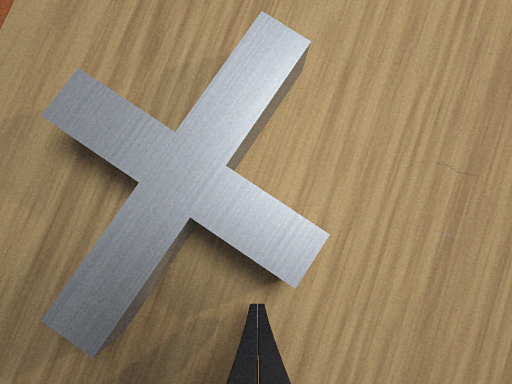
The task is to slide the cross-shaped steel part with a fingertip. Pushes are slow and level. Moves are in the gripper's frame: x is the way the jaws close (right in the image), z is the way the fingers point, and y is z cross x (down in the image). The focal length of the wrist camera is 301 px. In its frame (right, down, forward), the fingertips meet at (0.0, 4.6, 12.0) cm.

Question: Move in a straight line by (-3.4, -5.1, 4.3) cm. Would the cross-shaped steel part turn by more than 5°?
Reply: No.

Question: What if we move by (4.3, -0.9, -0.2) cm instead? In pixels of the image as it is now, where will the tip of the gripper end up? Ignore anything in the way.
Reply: (370, 293)

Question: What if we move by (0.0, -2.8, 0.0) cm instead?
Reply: (256, 257)
